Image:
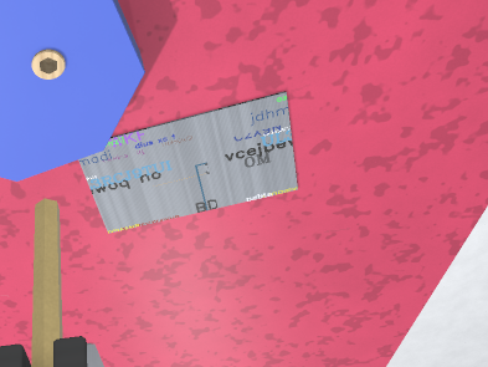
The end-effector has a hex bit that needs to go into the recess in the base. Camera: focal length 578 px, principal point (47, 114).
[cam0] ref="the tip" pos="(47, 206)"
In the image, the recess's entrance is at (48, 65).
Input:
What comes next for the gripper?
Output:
Twist the hex bit 9.2 degrees clockwise, as seen from its back end. Then slide it straight in.
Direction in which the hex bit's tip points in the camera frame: [0.00, -0.59, 0.81]
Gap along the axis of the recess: 66.7 mm
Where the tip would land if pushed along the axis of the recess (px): (47, 66)
